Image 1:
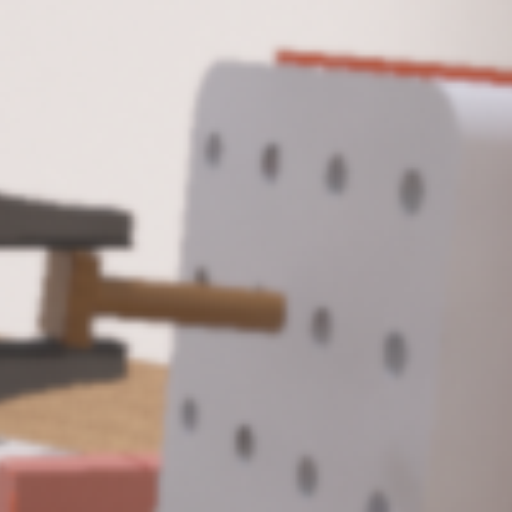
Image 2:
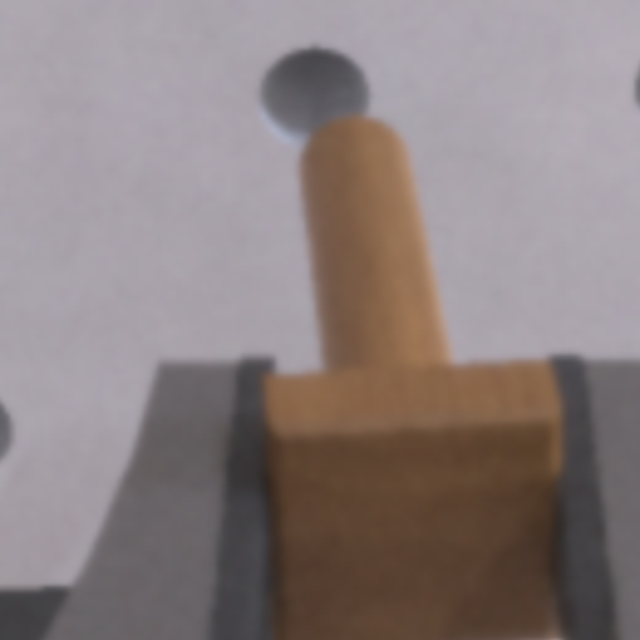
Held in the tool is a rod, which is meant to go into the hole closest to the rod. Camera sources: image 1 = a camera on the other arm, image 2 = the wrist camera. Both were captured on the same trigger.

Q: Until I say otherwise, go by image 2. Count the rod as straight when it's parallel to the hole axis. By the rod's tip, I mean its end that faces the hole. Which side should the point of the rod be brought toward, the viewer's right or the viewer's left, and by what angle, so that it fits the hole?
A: The viewer's right, 3°

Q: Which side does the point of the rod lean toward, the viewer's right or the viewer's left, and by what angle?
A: The viewer's left, 3°

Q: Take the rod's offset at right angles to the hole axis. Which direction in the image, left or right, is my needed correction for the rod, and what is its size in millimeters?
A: Left, 2 mm

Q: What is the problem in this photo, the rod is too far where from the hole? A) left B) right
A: B

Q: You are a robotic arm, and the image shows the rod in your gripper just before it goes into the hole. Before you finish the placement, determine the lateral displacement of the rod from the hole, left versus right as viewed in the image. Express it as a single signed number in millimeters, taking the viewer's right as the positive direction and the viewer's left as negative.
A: +2 mm
